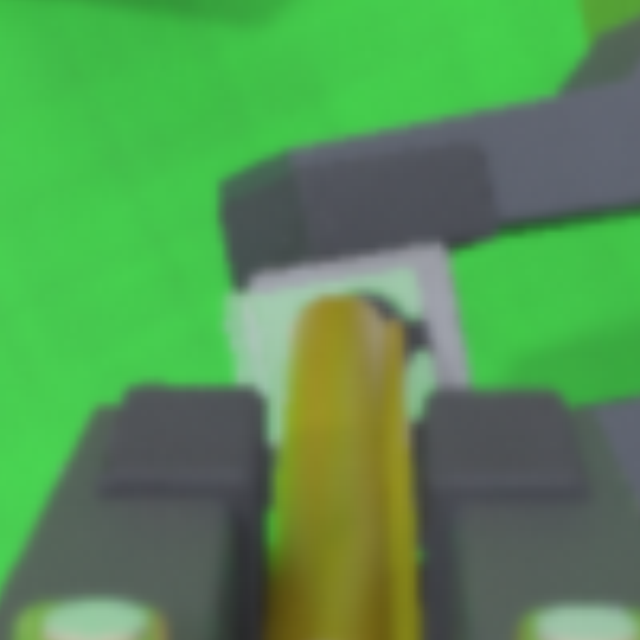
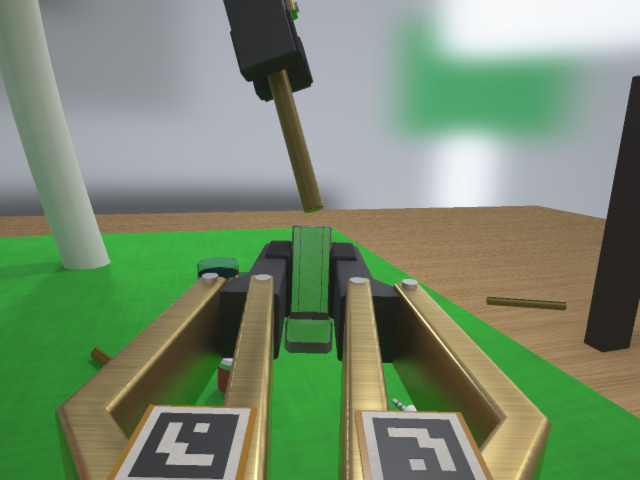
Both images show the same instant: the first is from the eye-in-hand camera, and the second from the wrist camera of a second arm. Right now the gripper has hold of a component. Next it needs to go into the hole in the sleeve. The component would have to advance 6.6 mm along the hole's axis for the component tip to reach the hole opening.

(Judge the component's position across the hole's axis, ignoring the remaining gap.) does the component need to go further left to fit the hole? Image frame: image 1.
no
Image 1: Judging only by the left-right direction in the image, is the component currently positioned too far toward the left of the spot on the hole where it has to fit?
Yes
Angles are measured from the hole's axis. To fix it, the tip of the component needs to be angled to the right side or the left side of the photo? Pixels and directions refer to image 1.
It needs to be angled to the left side.
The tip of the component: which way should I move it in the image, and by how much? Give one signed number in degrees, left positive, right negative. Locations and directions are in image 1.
3°
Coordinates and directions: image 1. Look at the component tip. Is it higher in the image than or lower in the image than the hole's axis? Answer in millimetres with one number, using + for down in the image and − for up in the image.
-0.1
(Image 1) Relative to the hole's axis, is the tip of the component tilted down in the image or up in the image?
Up
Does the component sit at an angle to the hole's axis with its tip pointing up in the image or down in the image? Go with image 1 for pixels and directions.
Up
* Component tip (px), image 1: (337, 339)
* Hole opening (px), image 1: (363, 343)
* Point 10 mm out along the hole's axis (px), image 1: (371, 339)
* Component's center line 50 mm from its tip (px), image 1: (332, 547)
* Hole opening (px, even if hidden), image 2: (312, 226)
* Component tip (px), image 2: (314, 210)
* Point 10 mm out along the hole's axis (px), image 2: (313, 200)
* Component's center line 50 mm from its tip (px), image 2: (282, 92)
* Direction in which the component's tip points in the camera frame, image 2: [0.26, 0.96, -0.12]
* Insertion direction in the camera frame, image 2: [-0.03, 1.00, -0.01]
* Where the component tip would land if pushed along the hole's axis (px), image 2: (313, 227)
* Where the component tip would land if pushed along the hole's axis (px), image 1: (333, 342)
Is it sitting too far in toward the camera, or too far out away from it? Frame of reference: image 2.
Too far out away from it
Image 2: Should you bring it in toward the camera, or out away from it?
In toward the camera
